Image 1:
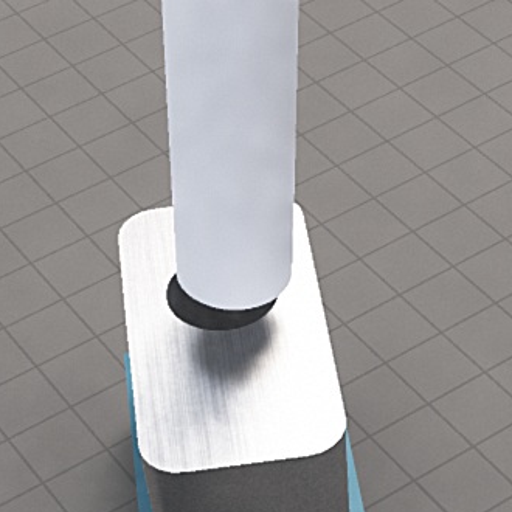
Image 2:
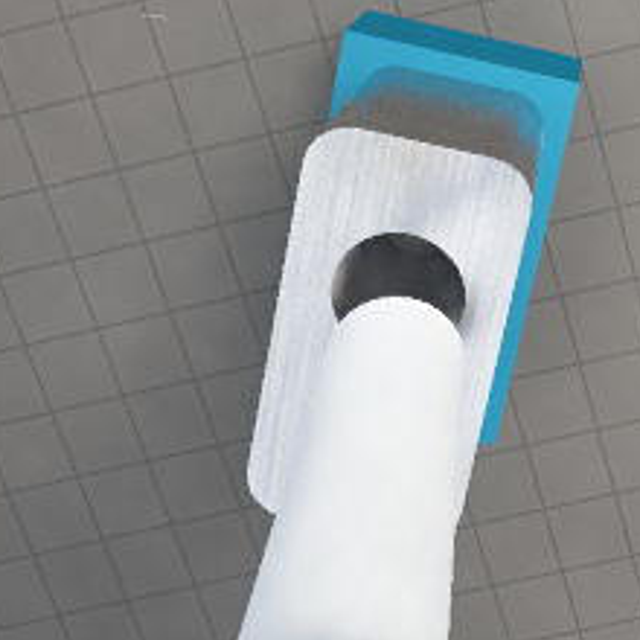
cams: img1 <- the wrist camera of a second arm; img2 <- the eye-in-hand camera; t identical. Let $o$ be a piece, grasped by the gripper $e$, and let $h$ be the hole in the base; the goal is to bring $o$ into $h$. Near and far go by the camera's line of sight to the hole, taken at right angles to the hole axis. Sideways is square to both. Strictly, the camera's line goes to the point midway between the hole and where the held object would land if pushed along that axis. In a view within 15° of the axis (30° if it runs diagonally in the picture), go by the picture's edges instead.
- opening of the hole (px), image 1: (222, 290)
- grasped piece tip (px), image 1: (234, 274)
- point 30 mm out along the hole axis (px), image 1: (205, 152)
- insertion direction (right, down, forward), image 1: [0.04, 0.59, 0.80]
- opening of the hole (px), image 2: (398, 295)
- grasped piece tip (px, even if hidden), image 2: (396, 357)
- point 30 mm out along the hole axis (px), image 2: (358, 393)
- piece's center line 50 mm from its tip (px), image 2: (356, 576)
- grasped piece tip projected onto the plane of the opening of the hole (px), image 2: (405, 332)
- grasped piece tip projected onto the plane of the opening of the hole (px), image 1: (238, 310)

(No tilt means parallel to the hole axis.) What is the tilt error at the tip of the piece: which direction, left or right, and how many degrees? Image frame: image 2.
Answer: Left, 4°

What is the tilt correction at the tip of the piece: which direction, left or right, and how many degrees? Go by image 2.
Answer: Right, 4°

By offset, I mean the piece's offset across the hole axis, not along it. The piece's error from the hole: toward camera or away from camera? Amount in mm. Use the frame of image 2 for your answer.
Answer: Away from camera, 5.3 mm.

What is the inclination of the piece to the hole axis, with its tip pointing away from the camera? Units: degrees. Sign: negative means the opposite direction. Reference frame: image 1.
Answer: -1

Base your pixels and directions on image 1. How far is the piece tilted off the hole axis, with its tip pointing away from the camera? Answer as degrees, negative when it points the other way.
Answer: -1
